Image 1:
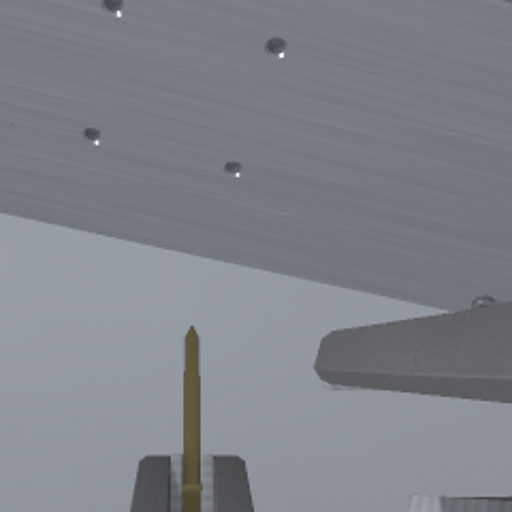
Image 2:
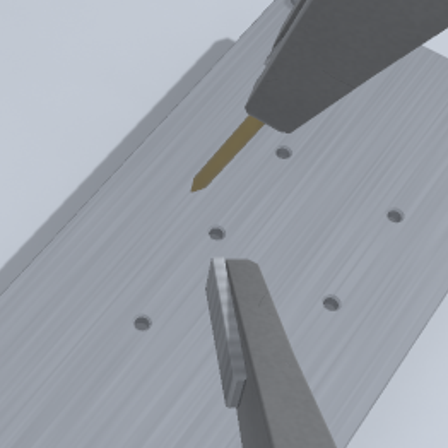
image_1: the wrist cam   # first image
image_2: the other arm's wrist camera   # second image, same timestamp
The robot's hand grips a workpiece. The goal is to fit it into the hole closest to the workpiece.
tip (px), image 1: (191, 325)
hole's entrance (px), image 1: (233, 169)
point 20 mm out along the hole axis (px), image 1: (227, 247)
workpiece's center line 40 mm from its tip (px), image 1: (191, 493)
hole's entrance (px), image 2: (141, 322)
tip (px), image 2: (191, 191)
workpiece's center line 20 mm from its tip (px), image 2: (241, 136)
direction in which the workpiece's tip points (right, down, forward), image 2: [-0.22, 0.31, 0.92]
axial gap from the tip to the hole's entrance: 40.5 mm
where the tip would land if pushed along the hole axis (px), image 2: (162, 308)
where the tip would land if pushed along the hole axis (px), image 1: (209, 158)
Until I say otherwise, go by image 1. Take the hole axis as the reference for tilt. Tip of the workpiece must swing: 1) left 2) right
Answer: 2
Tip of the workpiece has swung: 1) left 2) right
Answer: 1
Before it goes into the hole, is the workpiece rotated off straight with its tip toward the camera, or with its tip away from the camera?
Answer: It's rotated with its tip away from the camera.
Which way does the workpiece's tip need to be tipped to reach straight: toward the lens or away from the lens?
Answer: Toward the lens, by 16°.
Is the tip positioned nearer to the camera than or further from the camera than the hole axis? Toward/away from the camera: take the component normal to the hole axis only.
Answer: nearer
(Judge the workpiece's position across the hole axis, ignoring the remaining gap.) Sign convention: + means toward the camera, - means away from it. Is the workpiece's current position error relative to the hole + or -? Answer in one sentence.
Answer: The error is +.
